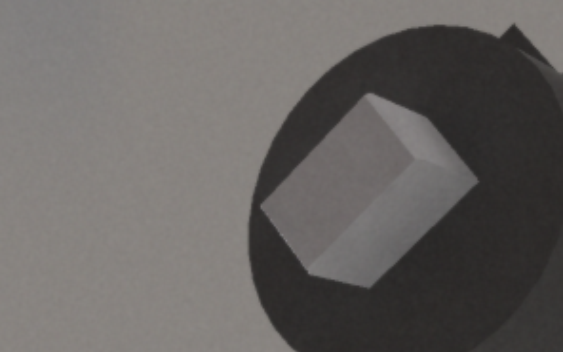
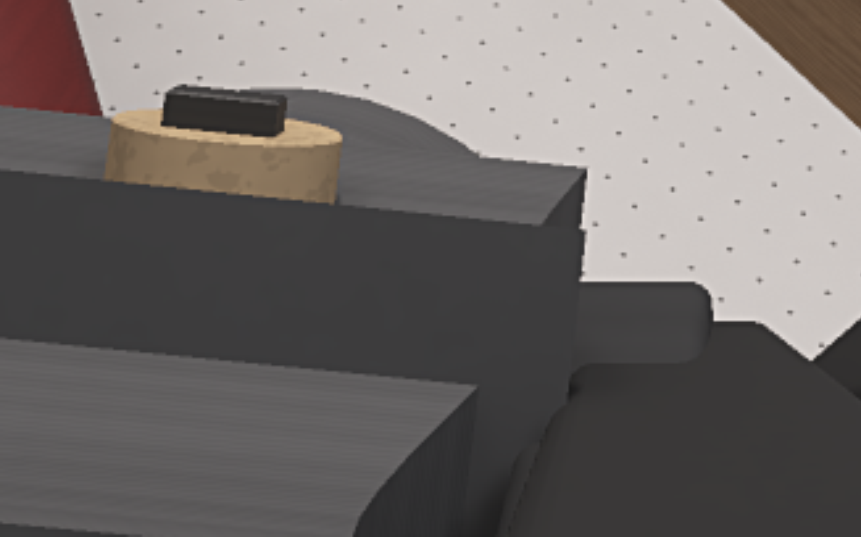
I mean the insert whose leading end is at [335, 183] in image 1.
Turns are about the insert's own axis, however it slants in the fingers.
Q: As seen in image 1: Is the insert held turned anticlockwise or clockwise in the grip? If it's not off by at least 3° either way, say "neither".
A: Anticlockwise
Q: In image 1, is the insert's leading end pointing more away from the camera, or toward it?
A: Toward
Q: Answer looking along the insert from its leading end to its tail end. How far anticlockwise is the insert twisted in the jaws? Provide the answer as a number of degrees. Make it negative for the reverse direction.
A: +7
